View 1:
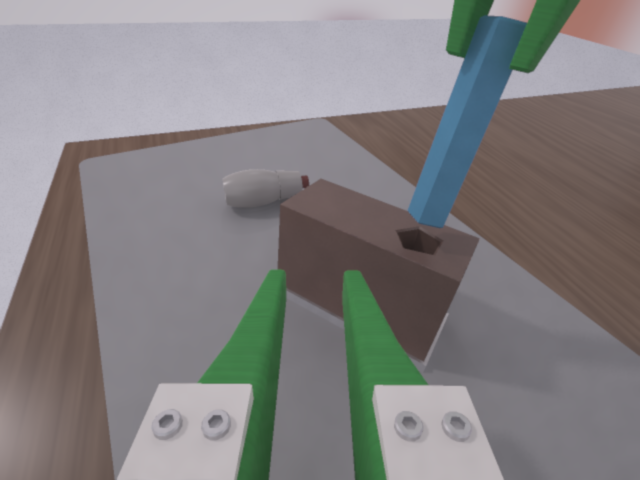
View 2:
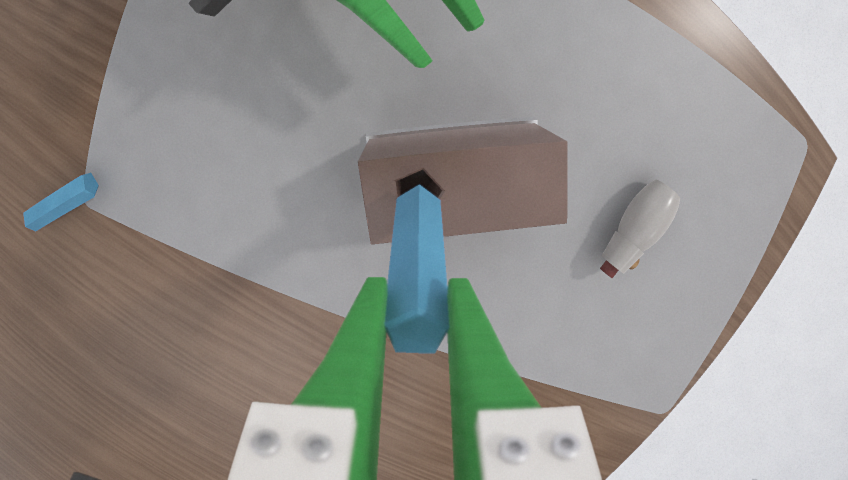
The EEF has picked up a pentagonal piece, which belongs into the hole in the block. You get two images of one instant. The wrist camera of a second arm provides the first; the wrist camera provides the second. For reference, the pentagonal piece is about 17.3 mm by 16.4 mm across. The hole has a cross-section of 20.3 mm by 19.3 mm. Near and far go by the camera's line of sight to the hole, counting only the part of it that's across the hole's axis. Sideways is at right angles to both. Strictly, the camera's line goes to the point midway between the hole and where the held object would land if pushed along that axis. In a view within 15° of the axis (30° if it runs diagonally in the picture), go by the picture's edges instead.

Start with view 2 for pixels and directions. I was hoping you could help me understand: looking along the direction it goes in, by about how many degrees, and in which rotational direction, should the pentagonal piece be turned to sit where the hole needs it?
9° clockwise
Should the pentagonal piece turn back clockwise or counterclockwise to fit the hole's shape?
clockwise
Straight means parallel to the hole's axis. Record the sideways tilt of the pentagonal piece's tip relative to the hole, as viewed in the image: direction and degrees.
Right, 2°
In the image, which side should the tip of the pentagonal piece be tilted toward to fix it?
Left
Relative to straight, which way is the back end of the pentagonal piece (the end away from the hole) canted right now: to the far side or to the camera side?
Far side
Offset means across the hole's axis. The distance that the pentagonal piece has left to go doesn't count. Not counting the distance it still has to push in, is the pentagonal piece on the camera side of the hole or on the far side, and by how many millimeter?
On the far side, 1.0 mm.
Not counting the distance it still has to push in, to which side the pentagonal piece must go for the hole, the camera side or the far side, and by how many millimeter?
To the camera side, 1.0 mm.
